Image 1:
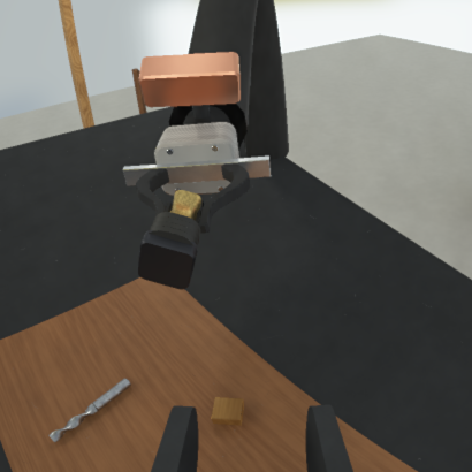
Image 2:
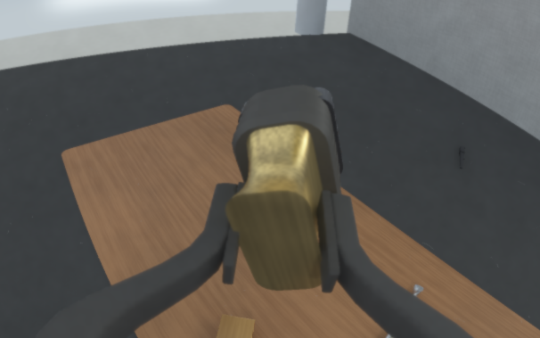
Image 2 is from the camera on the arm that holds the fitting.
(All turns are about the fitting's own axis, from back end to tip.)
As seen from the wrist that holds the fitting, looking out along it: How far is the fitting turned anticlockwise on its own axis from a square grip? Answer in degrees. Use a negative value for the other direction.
+19
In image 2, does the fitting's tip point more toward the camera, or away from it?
away
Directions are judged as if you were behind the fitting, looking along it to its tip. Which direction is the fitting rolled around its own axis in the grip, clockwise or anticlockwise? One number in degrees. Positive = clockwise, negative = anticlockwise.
-19
